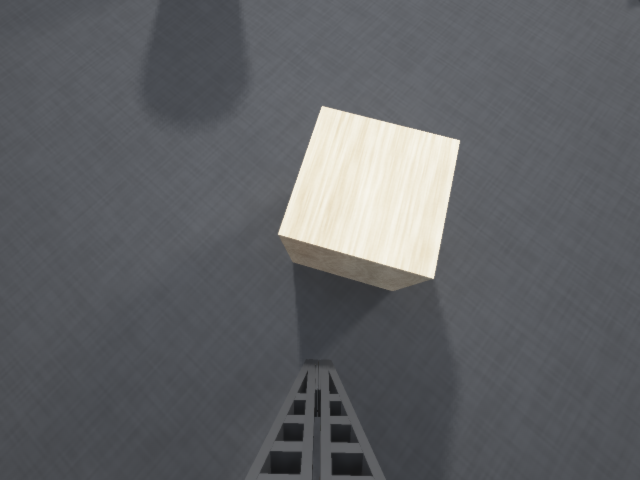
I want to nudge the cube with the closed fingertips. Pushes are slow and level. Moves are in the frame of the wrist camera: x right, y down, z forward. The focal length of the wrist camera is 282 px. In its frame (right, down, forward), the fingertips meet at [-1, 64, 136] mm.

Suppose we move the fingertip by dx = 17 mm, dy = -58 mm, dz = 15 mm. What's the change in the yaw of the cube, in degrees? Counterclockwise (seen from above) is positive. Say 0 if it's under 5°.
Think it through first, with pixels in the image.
The push goes from [318, 372] to [351, 250].
In the image, it goes mostly up.
The center of mass is at [362, 211].
The push's line passes through the center of mass.
Pushing up, through the center of mass, slides it with almost no turn.
Answer: 0

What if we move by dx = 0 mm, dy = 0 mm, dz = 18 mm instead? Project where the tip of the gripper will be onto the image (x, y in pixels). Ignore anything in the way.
[318, 356]

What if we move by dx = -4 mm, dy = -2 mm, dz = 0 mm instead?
[309, 368]
